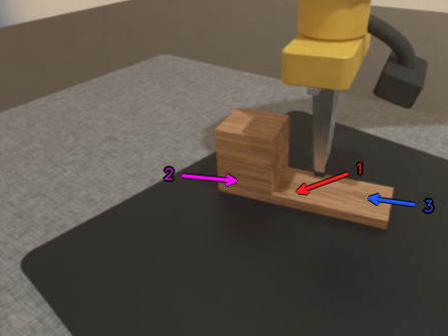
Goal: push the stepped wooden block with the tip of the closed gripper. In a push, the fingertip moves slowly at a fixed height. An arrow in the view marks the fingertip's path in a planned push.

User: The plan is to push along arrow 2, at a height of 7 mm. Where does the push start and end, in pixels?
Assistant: From (183, 175) to (235, 180)

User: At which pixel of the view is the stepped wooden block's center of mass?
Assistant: (268, 161)

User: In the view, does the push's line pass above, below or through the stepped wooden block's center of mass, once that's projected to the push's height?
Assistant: Through it

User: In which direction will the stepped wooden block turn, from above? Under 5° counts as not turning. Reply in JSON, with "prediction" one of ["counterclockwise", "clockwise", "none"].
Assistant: {"prediction": "none"}
